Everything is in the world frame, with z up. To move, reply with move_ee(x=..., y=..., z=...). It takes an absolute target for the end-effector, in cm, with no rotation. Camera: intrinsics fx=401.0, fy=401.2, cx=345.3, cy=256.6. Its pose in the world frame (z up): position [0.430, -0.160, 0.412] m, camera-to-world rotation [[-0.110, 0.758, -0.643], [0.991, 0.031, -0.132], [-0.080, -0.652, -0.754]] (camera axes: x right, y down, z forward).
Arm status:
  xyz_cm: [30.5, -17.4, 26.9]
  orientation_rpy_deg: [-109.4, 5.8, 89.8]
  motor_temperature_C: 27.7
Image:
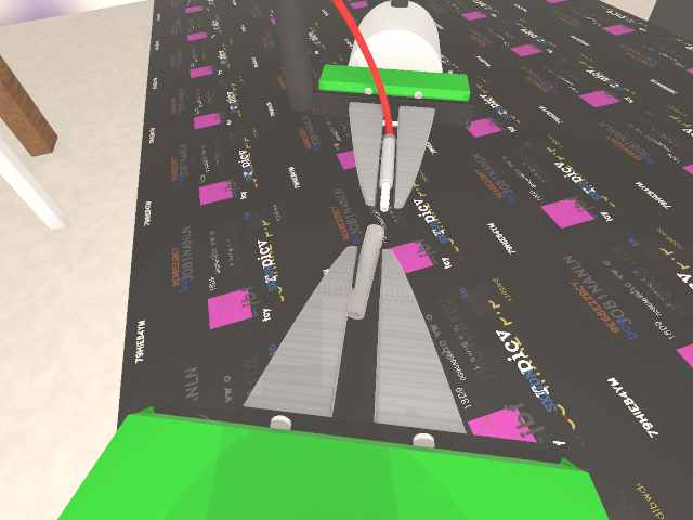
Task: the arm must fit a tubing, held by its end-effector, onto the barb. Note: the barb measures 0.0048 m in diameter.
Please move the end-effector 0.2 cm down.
move_ee(x=30.5, y=-17.4, z=26.7)
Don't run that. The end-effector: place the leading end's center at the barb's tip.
move_ee(x=28.9, y=-17.1, z=26.8)
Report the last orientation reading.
[-109.4, 5.8, 89.8]
